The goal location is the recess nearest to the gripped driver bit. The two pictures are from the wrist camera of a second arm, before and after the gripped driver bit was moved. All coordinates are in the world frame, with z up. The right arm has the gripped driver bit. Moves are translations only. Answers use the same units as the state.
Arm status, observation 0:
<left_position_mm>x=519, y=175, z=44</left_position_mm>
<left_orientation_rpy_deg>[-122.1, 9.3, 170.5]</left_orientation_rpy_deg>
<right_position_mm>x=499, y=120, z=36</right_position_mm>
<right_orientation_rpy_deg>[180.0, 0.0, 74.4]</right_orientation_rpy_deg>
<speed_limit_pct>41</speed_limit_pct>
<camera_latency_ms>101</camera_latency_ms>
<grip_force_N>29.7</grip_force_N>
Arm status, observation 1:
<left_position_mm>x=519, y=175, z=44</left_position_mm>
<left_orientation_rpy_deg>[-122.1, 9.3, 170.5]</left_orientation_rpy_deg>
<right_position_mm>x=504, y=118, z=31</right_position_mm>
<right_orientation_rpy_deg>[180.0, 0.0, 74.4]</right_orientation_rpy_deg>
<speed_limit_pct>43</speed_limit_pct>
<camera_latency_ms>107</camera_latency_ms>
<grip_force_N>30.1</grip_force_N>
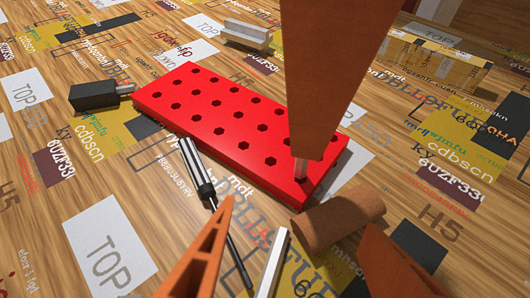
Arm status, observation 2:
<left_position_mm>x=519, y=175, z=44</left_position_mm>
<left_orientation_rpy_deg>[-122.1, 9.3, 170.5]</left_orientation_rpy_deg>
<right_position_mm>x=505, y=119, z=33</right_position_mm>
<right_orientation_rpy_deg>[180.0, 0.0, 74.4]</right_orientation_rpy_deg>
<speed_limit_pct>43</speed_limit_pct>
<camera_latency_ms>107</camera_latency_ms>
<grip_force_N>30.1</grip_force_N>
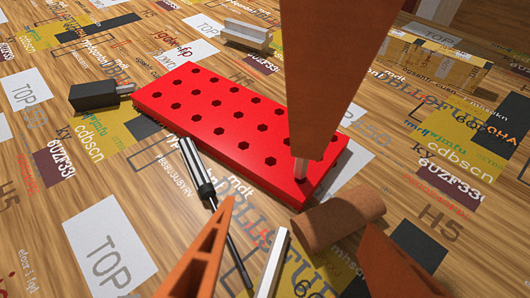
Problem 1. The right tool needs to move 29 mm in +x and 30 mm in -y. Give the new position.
x=534, y=89, z=33
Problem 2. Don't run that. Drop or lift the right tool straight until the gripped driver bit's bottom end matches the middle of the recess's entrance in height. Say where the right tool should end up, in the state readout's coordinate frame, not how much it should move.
x=505, y=119, z=30
